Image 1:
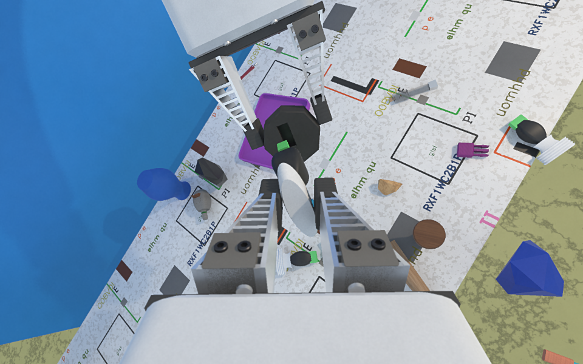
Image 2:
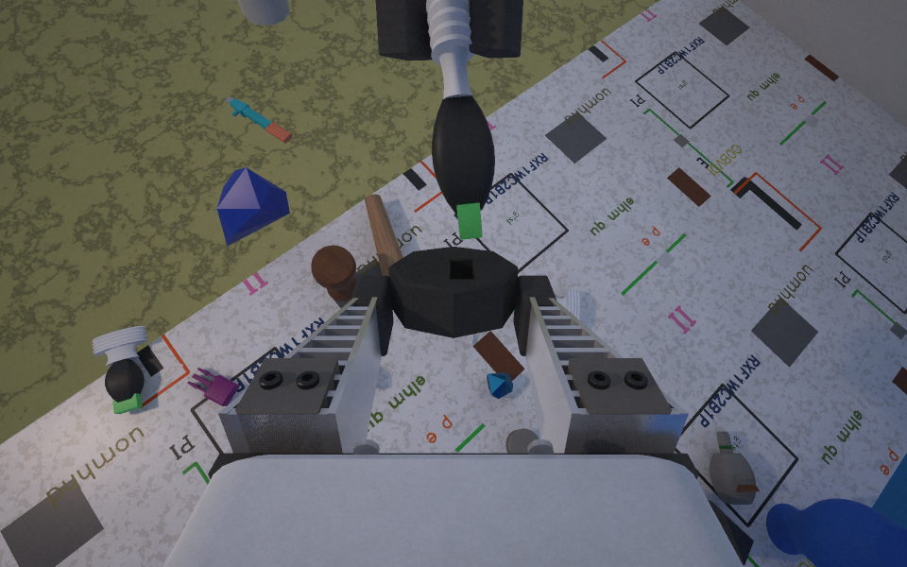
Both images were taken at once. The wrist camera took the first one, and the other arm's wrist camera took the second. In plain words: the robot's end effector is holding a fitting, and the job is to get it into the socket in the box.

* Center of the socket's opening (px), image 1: x=286, y=136
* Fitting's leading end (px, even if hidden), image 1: x=286, y=151
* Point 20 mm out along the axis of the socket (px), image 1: x=286, y=147
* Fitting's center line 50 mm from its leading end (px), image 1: x=295, y=189
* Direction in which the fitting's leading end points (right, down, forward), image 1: [-0.12, -0.52, 0.85]
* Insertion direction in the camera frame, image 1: [0.00, -0.50, 0.86]
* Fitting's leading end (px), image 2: x=470, y=233
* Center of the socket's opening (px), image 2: x=461, y=268
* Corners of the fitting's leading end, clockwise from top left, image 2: x=460, y=229, x=479, y=227, x=482, y=237, x=460, y=239
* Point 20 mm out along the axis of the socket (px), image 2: x=462, y=209
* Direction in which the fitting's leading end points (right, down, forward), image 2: [0.11, 0.94, 0.31]
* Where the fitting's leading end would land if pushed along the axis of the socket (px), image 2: x=470, y=261
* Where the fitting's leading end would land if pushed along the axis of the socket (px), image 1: x=286, y=146
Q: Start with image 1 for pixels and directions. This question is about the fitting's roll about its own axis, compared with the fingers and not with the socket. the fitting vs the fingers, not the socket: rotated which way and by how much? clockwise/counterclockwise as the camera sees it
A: counterclockwise, 19.7°
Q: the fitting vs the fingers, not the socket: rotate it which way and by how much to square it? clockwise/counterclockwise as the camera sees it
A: clockwise, 19.7°
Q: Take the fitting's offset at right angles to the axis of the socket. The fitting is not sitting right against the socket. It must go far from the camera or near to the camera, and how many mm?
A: Near to the camera, by 7.9 mm.
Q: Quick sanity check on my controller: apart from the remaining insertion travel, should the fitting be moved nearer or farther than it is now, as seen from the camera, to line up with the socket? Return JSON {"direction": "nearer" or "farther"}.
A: {"direction": "nearer"}
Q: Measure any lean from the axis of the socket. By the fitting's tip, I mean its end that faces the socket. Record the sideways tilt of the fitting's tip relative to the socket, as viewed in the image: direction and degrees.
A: Left, 7.2°
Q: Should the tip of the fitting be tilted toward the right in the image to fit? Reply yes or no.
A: yes
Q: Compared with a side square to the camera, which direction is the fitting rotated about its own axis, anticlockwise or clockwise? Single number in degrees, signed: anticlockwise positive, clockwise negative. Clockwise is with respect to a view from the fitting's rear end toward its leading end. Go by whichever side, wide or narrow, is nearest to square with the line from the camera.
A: 9.8
